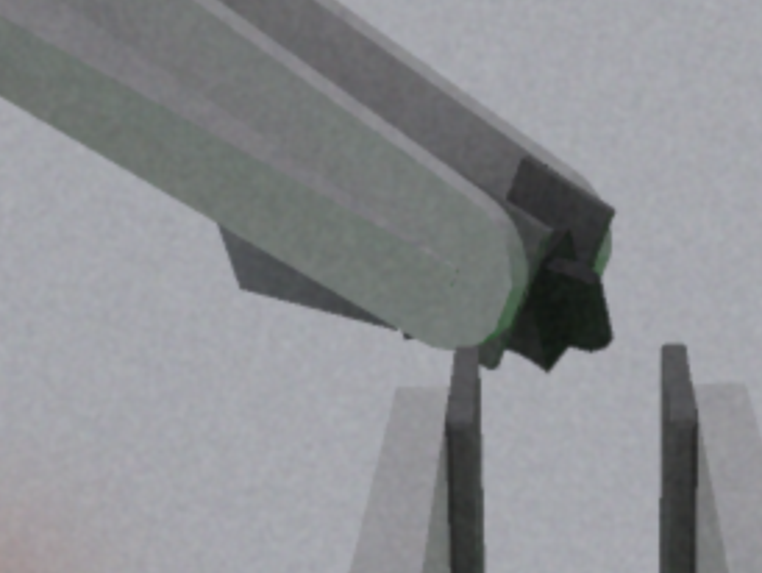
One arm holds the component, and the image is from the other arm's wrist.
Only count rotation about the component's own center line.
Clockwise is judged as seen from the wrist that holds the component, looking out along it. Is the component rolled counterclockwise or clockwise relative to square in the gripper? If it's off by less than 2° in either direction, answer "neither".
Clockwise
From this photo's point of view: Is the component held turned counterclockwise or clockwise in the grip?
Counterclockwise
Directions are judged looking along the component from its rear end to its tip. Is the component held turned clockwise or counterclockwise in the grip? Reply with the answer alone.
Clockwise
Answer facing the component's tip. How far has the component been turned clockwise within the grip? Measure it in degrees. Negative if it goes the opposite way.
-27.2
